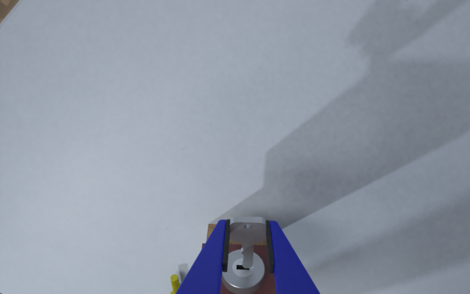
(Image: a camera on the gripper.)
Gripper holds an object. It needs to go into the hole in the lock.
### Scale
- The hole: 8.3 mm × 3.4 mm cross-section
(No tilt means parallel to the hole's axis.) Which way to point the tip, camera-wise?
Toward the camera.
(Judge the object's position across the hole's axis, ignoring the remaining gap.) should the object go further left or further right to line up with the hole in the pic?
further left
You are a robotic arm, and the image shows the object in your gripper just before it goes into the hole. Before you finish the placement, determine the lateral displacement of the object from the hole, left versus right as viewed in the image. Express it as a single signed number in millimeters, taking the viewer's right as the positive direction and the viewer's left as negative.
+2.3 mm
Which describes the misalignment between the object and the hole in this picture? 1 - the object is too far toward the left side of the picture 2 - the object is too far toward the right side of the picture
2
